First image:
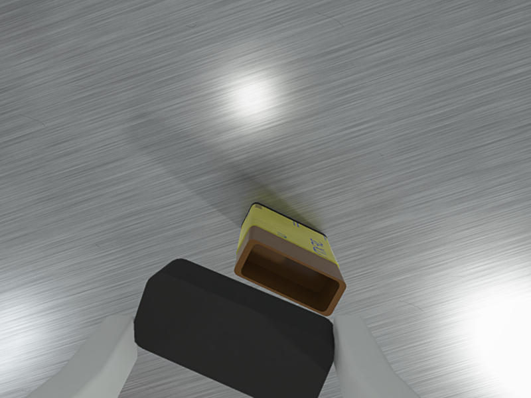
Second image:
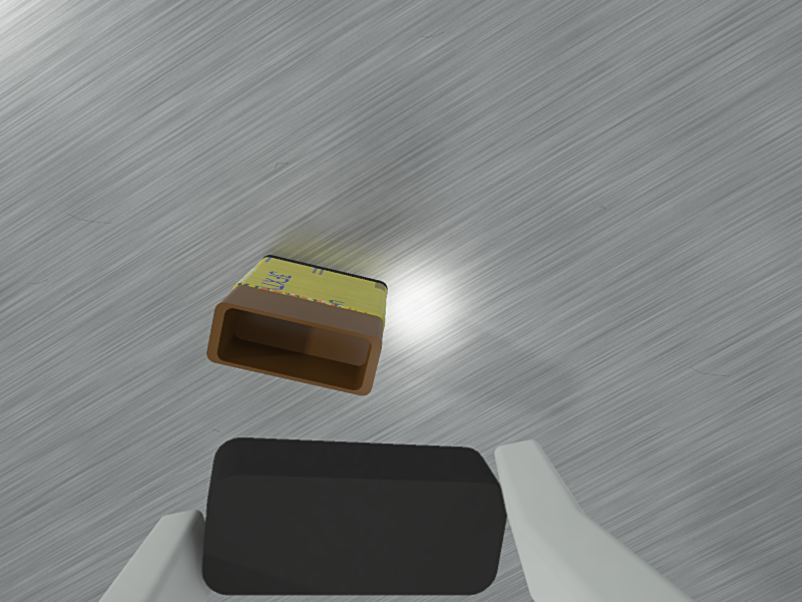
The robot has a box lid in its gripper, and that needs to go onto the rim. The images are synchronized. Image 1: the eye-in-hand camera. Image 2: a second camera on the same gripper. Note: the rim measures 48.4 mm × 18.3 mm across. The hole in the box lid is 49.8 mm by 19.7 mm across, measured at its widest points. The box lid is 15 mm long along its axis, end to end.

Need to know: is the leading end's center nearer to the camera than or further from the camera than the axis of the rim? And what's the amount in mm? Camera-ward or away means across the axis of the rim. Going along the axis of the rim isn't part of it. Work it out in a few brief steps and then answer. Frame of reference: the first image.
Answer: The first image: leading end at [241, 321], rim at [290, 278]
The second image: leading end at [350, 495], rim at [294, 349]
Let g be the gap along the axis, d the offset away from the first image's camera, and s the offset to the right in the first image
s ≈ -17.6 mm
In the first image it looks 10.6 mm out along the axis: 0.36 g + 0.93 d + 0.11 s = 10.6
In the second image it looks 21.2 mm out along the axis: 0.32 g - 0.73 d + 0.6 s = 21.2
Solving: g = 69.0 mm, d = -13.2 mm
=> 13.2 mm nearer

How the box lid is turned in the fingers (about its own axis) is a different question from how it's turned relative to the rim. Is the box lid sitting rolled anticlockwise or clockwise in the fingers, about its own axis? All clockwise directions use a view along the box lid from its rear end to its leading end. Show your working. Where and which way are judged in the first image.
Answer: Across its leading end, its midline runs from [160, 287] to [326, 357]
Square in the fingers, that would run from [156, 315] to [332, 327]
So it's rolled about 20° clockwise
=> Clockwise

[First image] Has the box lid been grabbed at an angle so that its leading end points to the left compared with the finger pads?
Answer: No

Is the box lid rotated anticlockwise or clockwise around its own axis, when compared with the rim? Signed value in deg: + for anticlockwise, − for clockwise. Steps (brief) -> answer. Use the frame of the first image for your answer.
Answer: Across its leading end, its midline runs from [160, 287] to [326, 357]
Matched to the rim, that would run from [163, 278] to [321, 365]
So it's rolled about 6° anticlockwise
=> 6
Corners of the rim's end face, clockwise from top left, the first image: [249, 237], [348, 283], [329, 318], [231, 273]
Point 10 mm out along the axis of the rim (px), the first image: [291, 287]
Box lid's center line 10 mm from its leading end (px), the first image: [233, 336]
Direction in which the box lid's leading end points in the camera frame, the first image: [0.17, -0.14, 0.98]
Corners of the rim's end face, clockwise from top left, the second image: [216, 300], [384, 338], [369, 397], [204, 360]
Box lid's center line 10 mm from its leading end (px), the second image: [356, 523]
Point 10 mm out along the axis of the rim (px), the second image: [289, 360]
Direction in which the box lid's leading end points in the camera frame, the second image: [-0.18, -0.24, 0.95]
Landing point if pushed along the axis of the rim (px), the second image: [365, 378]
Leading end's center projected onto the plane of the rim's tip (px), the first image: [249, 250]
